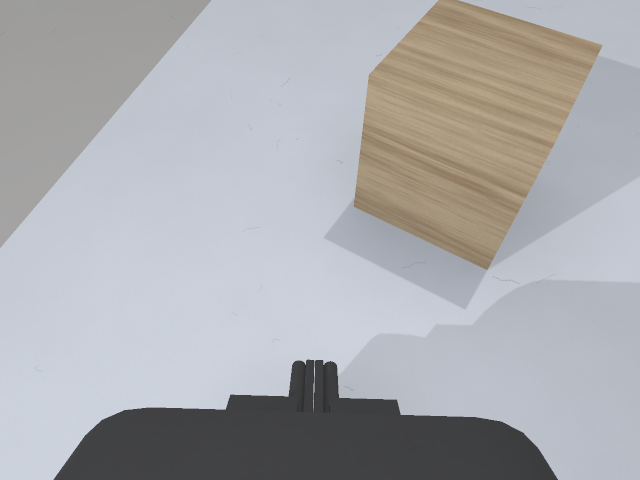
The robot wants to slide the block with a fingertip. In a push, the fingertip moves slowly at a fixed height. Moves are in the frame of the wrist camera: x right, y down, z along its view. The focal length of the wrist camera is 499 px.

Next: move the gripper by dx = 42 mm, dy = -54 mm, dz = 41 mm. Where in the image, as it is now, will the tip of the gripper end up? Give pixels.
(437, 196)

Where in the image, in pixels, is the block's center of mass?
(465, 134)

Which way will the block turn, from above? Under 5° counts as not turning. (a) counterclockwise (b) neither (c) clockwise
b
